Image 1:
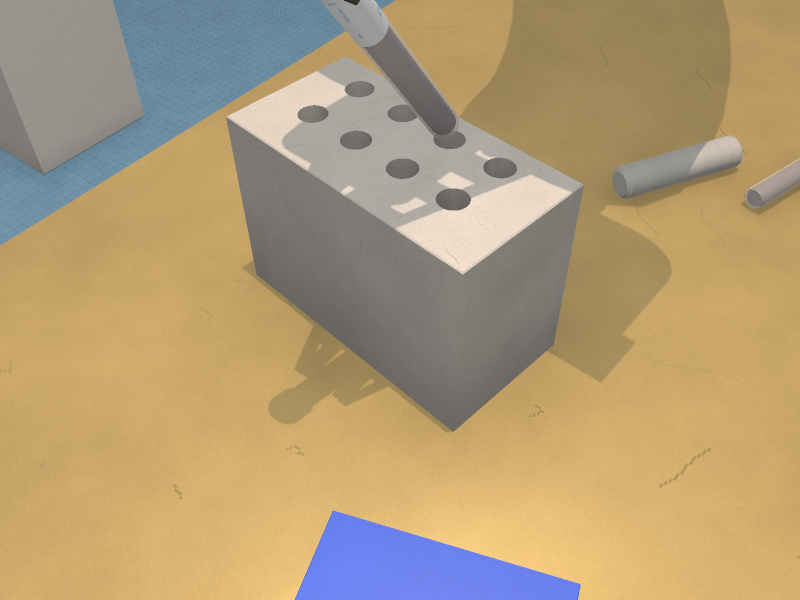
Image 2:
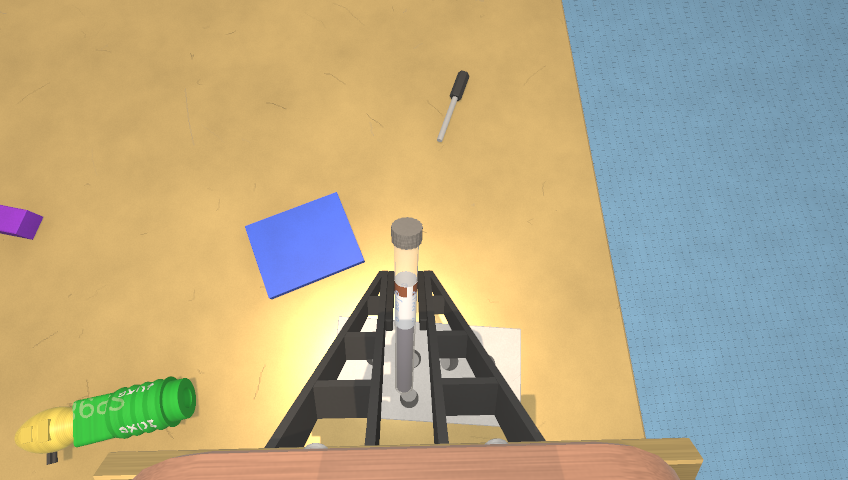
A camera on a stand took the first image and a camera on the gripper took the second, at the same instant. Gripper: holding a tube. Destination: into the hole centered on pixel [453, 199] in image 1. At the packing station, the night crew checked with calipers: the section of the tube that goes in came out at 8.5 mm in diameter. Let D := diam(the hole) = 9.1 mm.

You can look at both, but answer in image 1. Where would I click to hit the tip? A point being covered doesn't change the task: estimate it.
(445, 125)
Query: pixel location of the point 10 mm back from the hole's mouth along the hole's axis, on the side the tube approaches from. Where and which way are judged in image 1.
(454, 168)
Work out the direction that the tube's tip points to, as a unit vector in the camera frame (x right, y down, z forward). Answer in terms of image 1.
[0.40, 0.26, 0.88]
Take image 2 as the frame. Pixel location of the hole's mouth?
(374, 356)
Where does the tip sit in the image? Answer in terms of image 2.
(404, 387)
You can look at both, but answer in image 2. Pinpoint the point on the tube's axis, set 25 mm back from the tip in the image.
(404, 354)
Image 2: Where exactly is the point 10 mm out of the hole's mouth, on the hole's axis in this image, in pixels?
(373, 355)
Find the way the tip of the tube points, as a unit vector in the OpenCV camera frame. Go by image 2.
[-0.04, 0.78, 0.63]
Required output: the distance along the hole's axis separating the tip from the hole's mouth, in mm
8.6
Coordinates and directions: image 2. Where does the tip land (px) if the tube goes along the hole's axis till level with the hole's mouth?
(404, 386)
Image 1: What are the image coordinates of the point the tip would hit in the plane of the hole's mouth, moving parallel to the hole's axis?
(444, 151)
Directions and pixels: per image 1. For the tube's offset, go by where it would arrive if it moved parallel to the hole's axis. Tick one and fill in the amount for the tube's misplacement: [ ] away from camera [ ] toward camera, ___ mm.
Away from camera, 20.4 mm
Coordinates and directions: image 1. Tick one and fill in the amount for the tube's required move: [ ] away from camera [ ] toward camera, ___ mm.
Toward camera, 20.4 mm
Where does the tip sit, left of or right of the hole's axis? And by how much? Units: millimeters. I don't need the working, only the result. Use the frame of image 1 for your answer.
2.8 mm left
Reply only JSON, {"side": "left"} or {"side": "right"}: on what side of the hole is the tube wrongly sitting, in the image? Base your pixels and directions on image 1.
{"side": "left"}
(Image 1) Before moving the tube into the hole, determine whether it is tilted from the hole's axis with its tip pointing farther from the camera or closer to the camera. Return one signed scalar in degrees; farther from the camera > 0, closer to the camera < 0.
+29
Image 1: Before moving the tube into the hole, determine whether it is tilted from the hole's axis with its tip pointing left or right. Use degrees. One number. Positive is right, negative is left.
+21
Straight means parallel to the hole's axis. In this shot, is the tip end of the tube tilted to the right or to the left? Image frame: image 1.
It's tilted to the right.
